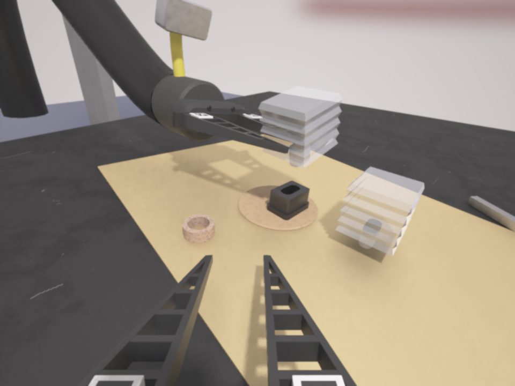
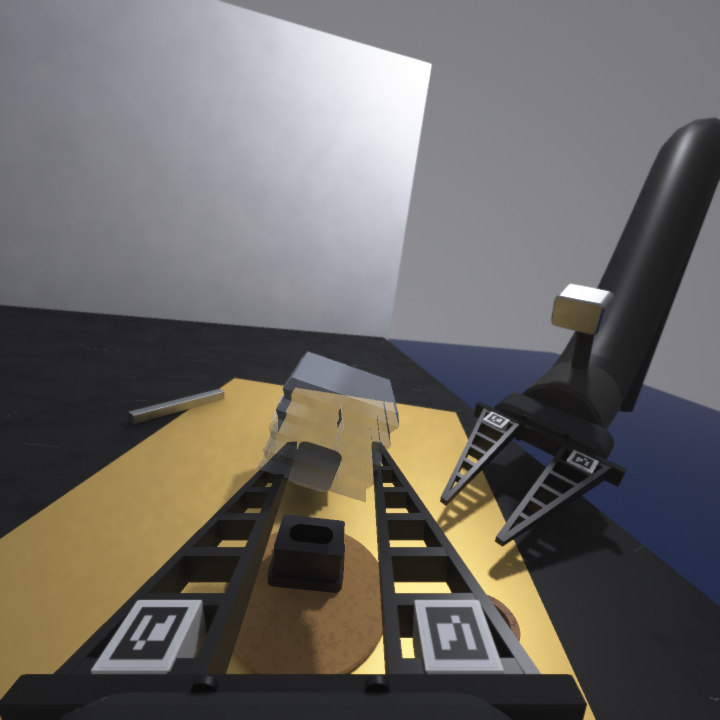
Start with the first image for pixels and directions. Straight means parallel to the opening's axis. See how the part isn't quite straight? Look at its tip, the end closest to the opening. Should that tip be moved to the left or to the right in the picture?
Left
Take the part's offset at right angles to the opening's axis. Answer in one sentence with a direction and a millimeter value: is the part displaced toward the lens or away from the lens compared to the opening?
It is displaced 2 mm away from the lens.
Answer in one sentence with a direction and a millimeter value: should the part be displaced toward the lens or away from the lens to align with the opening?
It should be displaced 2 mm toward the lens.
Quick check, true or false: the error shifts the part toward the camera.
False
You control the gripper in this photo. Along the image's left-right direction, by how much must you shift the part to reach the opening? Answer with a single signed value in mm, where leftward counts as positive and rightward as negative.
+5 mm
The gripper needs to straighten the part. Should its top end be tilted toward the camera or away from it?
away
